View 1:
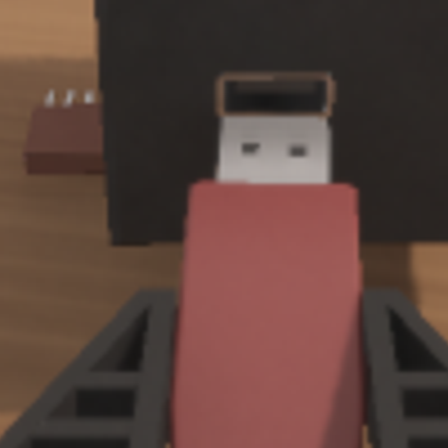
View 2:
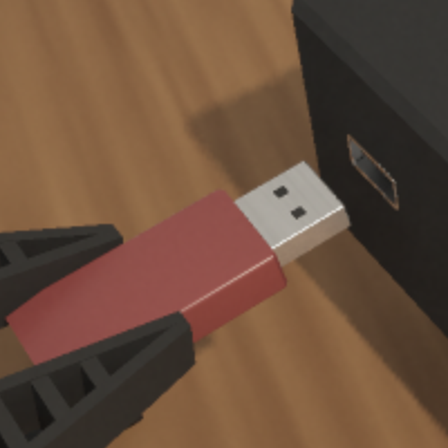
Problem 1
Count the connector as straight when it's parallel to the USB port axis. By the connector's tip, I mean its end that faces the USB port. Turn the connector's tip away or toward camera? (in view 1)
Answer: away
